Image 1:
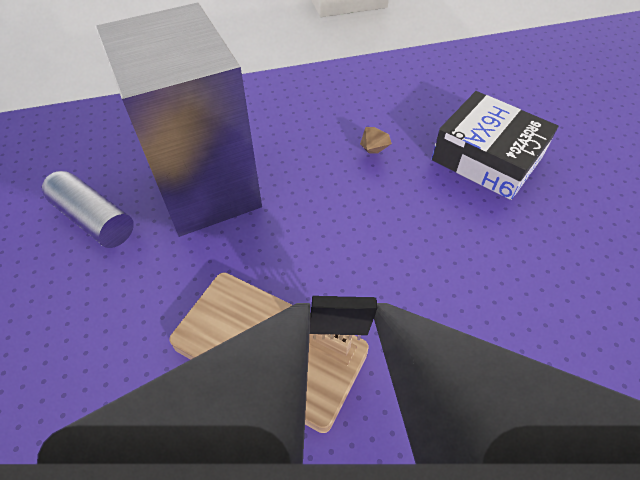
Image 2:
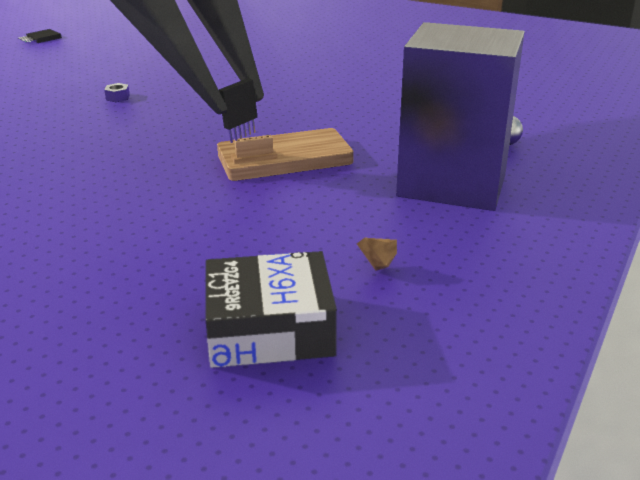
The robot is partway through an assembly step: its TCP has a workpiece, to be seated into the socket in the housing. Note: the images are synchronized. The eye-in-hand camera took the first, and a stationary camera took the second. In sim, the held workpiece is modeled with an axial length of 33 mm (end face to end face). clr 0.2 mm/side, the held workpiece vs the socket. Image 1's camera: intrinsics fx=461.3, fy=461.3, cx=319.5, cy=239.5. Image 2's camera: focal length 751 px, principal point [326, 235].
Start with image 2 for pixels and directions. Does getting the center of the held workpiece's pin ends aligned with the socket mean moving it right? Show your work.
Tip at [243, 137], socket at [253, 138]
Gap along the axis ≈ 0.7 mm
Pushed straight in, it lands at [243, 138]
Its miss has a component of 10.3 px left
Scale that way ≈ 1.7 px/mm
Offset = 10.3 / 1.7 = 6.1 mm
Answer: Yes

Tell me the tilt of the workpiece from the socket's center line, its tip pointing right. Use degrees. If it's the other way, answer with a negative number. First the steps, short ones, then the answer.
Tip at [243, 137]
30 mm back along its center line: [236, 89]
If it were straight, that would be at [240, 88]
The difference has a component of 3.7 px left
At about 1.77 px/mm, that's 3.7 / 1.77 = 2.1 mm
Its back end leans asin(2.1 / 30) = 4° that way, so its tip points right
Answer: 4

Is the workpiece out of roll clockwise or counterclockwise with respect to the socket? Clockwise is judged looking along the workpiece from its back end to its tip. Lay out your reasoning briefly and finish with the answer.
Across its tip, its midline runs from [231, 142] to [255, 132]
Matched to the socket, that would run from [227, 140] to [258, 134]
So it's rolled about 28° counterclockwise
Answer: Counterclockwise
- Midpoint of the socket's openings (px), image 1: [324, 330]
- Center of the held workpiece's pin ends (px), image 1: [336, 338]
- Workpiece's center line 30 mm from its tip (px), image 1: [343, 305]
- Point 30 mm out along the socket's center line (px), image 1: [325, 293]
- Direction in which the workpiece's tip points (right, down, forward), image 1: [-0.06, 0.55, 0.83]
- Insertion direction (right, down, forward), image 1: [0.00, 0.59, 0.81]
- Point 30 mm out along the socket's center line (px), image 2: [250, 89]
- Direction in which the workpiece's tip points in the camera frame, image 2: [0.07, 0.85, 0.52]
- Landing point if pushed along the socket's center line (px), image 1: [336, 339]
